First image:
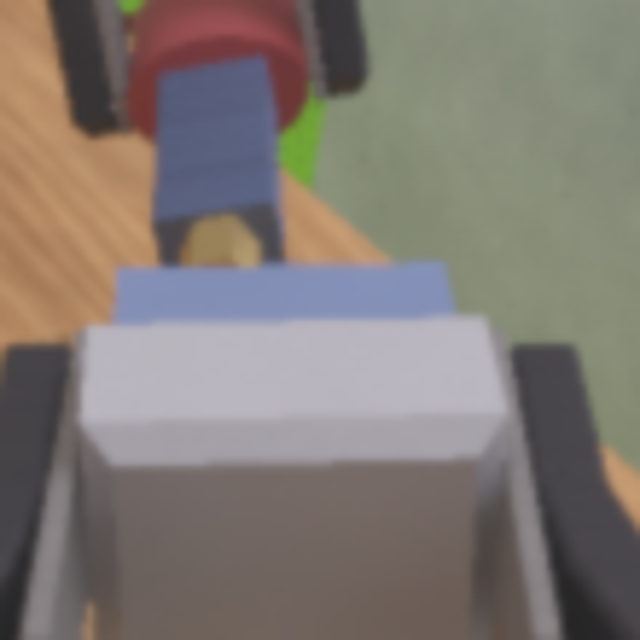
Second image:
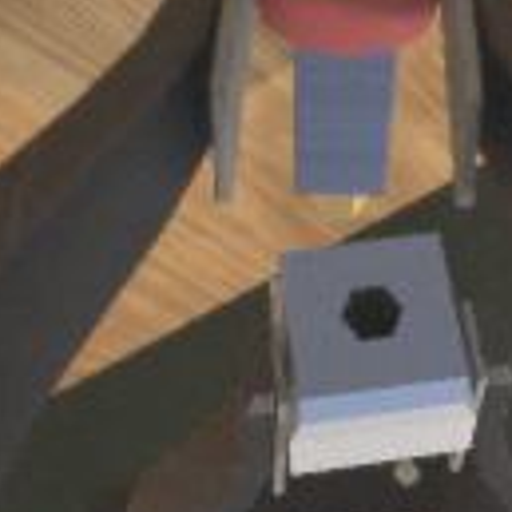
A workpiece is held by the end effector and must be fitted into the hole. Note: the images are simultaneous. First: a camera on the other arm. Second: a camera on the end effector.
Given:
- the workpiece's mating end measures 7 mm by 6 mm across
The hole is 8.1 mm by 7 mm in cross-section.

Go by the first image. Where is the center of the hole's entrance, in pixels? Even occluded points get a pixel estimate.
(281, 397)
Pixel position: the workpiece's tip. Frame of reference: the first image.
(220, 290)
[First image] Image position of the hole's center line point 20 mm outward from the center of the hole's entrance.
(271, 267)
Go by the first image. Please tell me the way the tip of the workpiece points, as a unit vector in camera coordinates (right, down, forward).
[0.04, 0.54, -0.84]
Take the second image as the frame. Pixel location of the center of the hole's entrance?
(371, 312)
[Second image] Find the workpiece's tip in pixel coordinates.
(339, 200)
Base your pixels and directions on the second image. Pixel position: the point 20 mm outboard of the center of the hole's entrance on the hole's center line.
(376, 240)
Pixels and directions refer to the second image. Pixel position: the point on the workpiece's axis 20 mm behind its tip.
(342, 110)
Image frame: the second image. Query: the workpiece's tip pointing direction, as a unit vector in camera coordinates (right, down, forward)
[-0.03, 0.66, 0.75]
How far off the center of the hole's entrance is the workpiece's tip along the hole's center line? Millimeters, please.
24 mm
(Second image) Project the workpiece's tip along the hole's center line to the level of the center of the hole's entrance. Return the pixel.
(336, 288)
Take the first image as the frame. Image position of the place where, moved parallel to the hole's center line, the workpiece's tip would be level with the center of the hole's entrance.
(223, 446)
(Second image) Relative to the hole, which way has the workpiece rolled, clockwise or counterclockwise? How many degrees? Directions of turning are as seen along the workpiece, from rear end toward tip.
9 degrees clockwise
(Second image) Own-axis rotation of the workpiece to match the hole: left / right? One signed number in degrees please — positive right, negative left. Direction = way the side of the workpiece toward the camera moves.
9
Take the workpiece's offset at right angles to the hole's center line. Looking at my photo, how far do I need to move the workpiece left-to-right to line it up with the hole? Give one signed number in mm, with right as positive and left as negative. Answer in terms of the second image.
+5 mm
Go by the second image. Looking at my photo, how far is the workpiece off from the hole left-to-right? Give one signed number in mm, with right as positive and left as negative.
-5 mm
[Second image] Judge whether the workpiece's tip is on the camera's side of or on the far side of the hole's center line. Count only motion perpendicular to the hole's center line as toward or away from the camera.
far side
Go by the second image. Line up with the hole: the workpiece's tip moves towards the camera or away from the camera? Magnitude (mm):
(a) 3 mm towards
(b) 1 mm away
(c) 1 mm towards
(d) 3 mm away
a
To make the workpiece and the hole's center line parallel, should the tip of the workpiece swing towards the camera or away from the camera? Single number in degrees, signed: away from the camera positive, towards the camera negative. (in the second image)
0
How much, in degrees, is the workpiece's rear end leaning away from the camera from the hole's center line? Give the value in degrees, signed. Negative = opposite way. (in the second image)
0
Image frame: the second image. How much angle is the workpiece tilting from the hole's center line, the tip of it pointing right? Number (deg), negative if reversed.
0
